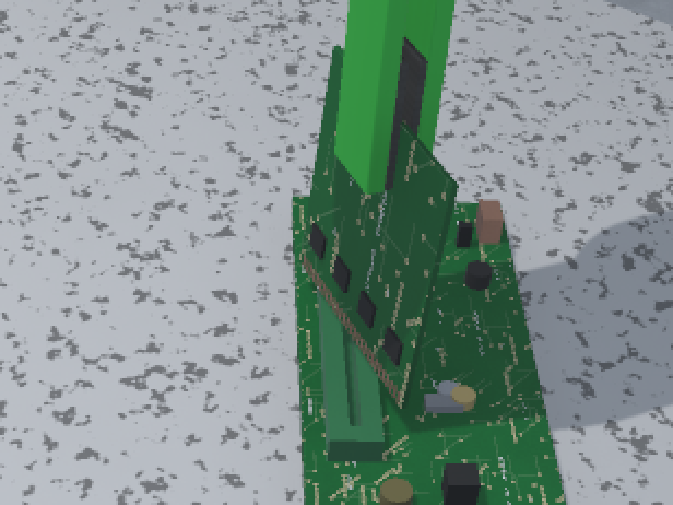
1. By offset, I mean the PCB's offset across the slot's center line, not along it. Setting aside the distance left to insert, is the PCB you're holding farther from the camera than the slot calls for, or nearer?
Farther

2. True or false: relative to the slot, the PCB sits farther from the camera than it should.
True

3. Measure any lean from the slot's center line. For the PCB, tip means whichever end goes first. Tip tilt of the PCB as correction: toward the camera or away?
As correction, the tip should be tilted 2° away from the camera.

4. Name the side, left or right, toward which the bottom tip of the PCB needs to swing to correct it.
right

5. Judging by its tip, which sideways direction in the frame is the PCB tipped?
Left

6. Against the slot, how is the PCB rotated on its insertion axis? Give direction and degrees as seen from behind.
Anticlockwise 22°

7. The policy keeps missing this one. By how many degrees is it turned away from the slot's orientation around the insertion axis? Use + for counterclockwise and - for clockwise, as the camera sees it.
22°

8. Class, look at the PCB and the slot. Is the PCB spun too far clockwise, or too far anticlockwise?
anticlockwise
